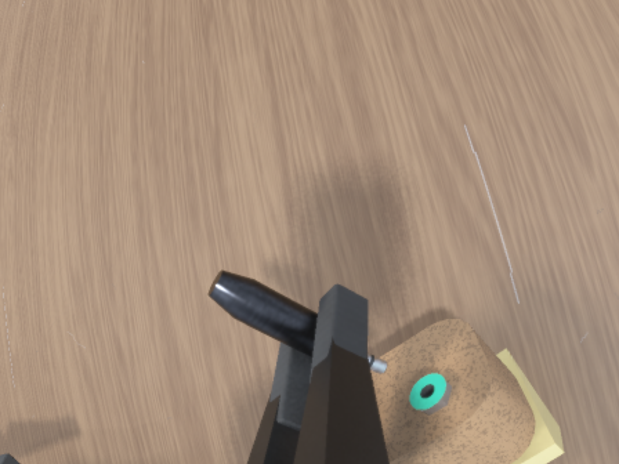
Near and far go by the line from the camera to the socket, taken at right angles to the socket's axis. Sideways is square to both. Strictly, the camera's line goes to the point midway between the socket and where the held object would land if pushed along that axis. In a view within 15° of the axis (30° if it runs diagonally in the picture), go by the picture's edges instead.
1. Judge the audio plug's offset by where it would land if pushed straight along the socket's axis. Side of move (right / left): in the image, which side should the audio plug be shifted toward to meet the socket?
Right
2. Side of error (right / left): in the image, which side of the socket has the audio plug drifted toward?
Left
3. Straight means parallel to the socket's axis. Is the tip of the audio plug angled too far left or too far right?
Too far right
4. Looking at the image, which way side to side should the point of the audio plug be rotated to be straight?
Left
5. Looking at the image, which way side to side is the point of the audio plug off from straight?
Right
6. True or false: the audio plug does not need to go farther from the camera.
True
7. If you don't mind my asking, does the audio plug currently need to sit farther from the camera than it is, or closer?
closer
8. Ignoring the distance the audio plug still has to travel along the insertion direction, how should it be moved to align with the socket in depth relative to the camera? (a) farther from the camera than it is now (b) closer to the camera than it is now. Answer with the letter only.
b
